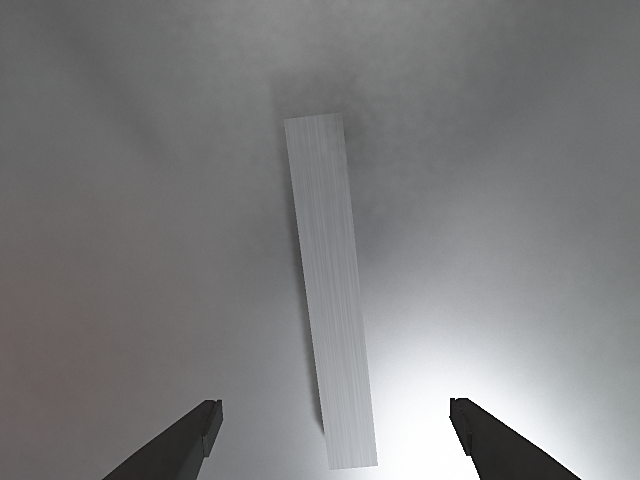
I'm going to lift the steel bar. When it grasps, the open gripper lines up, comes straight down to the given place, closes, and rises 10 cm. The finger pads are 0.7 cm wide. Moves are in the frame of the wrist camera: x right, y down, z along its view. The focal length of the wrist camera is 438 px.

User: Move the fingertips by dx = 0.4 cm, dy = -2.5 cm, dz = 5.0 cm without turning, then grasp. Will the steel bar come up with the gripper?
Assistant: Yes.

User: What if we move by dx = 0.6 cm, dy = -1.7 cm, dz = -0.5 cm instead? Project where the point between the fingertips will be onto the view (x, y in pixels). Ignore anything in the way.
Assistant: (357, 355)

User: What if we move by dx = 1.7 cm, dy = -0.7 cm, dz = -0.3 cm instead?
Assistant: (391, 387)

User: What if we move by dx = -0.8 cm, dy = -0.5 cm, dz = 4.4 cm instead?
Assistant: (310, 353)

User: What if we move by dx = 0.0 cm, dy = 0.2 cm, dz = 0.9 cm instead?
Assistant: (334, 405)
